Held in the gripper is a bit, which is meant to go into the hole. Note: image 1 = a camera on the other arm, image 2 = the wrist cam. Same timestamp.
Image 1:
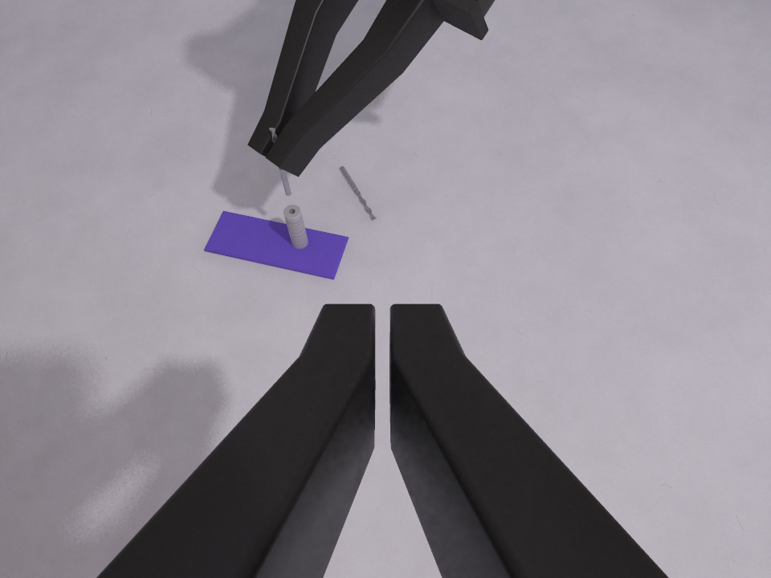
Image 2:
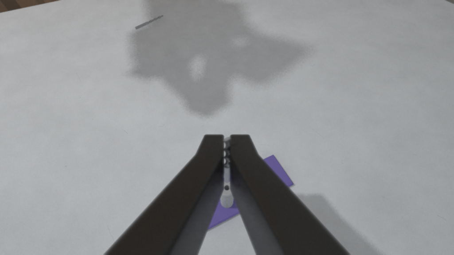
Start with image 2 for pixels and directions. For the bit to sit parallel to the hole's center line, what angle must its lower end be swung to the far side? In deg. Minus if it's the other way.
0

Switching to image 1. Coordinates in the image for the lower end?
(288, 194)

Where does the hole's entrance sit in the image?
(292, 211)

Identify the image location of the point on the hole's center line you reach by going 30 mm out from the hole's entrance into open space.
(282, 176)

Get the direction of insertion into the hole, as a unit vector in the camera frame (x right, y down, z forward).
[0.02, 0.49, 0.87]

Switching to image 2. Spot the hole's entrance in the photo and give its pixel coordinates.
(226, 187)

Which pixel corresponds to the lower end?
(226, 180)

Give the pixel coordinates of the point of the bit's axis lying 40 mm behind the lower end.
(226, 148)

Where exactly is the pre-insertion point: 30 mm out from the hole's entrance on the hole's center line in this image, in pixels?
(226, 169)

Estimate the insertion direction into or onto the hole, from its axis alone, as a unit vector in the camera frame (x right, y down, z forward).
[0.00, 0.57, 0.82]

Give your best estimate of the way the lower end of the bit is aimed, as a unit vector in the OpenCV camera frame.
[0.00, 0.57, 0.82]

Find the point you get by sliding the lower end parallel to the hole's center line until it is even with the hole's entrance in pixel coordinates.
(226, 188)

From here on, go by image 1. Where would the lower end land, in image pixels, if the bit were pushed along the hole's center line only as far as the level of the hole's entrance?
(292, 210)
